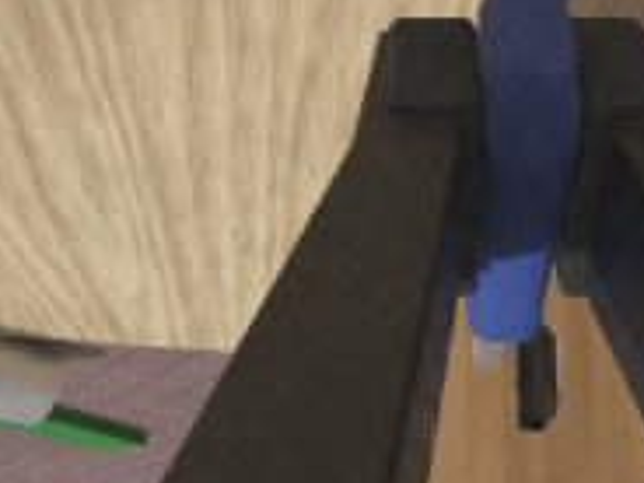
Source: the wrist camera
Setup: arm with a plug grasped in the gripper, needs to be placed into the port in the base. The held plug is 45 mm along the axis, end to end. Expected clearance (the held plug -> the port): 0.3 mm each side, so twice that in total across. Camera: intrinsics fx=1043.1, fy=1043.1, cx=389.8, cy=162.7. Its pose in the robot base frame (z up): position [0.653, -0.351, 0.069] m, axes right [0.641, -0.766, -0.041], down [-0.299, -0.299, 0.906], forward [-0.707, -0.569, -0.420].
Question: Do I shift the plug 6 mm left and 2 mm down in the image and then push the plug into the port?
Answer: No. That move goes the wrong way. Tilt the plug's back end 5.3 degrees left and 15.1 degrees down in the image, pivoting on its tip. Roll it 3.1 degrees clockwise, as seen from its back end. Move the plug 6 mm right and 2 mm down in the image. Then push it straight in.
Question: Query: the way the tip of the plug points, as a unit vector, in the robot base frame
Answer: [-0.73, -0.63, 0.26]
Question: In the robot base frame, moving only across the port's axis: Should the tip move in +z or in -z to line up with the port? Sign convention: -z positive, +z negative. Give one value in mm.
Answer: -1
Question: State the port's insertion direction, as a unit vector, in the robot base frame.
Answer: [-0.70, -0.71, 0.00]
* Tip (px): [492, 314]
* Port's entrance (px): [536, 372]
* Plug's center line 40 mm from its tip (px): [528, 54]
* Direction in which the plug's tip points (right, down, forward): [0.00, 0.65, 0.76]
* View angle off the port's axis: 13.9 degrees
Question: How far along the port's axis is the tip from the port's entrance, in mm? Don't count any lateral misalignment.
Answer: Hard to tell from nearly end-on: about 19 to 34 mm. A look from the side would help.
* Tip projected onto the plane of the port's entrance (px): [493, 361]
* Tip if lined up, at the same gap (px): [542, 327]
